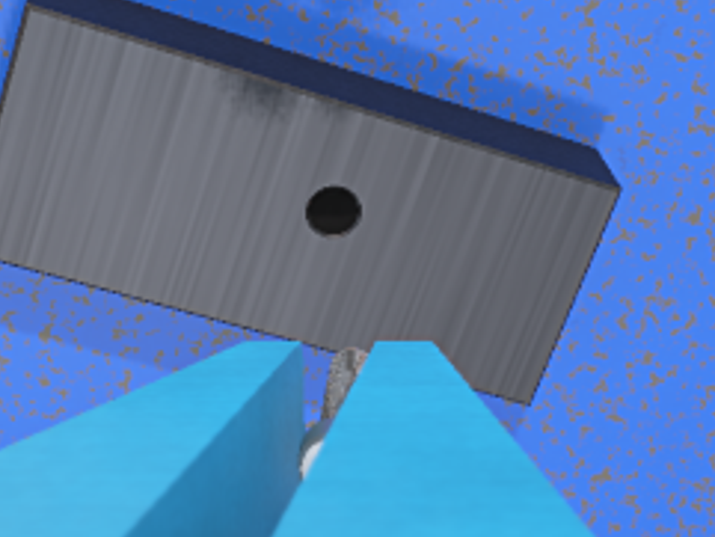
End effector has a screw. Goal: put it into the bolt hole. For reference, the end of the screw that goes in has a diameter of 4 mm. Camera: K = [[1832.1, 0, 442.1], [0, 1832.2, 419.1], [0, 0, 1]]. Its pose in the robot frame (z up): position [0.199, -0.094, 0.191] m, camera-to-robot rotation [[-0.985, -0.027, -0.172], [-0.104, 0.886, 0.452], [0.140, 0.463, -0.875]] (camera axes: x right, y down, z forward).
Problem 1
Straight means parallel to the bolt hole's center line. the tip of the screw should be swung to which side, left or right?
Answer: left
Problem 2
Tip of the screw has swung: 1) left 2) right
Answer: 2
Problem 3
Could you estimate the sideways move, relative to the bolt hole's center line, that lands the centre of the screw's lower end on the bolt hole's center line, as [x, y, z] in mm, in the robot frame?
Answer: [-1.6, -0.2, 0.0]
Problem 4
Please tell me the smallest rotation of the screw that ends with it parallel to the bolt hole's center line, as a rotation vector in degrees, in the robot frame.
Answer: [-1, -9, 0]
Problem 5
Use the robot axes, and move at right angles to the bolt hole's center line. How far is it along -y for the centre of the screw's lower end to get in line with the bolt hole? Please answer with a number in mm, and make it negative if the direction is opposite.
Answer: 0
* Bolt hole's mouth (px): [333, 212]
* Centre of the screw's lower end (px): [352, 368]
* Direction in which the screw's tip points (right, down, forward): [0.02, -0.43, 0.90]
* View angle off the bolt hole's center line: 21.8°
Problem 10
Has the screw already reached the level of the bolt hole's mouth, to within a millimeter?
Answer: No
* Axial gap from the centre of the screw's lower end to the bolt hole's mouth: 37 mm
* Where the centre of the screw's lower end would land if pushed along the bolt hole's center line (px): [318, 213]
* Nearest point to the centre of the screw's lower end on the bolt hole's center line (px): [370, 366]
